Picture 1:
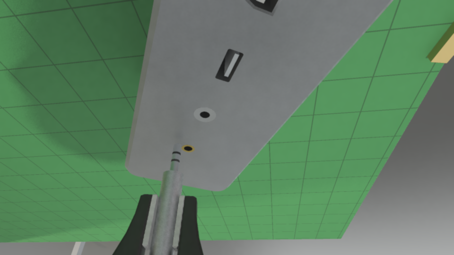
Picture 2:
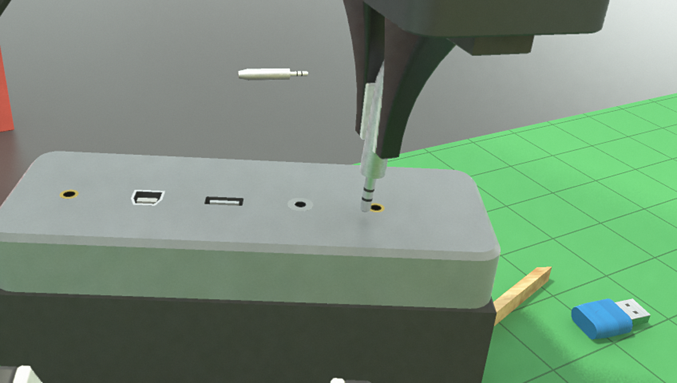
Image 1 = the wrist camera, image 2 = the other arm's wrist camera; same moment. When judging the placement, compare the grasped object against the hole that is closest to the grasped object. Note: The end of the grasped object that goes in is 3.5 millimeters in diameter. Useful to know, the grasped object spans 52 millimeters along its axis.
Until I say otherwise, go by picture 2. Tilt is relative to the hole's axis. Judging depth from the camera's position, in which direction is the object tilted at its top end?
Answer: Away from the camera's position
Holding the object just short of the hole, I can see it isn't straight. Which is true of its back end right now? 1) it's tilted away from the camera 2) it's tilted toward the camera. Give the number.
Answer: 1
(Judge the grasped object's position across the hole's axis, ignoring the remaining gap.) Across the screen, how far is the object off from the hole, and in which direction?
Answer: 4 mm to the left
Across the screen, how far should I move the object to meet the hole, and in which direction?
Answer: 4 mm to the right
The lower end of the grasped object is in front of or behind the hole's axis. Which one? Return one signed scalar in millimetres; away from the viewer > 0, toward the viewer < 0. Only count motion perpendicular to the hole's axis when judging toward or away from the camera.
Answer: -6
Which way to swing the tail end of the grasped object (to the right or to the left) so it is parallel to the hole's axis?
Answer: Left
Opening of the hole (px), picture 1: (188, 148)
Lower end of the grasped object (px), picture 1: (177, 144)
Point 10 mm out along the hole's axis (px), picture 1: (185, 167)
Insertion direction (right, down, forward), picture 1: [0.03, -0.78, 0.62]
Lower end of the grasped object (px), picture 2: (364, 210)
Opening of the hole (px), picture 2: (375, 207)
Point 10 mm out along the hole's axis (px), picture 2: (378, 181)
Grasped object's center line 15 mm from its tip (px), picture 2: (372, 169)
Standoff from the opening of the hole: 2 mm
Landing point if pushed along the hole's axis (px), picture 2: (364, 215)
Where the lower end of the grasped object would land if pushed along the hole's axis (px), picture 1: (178, 140)
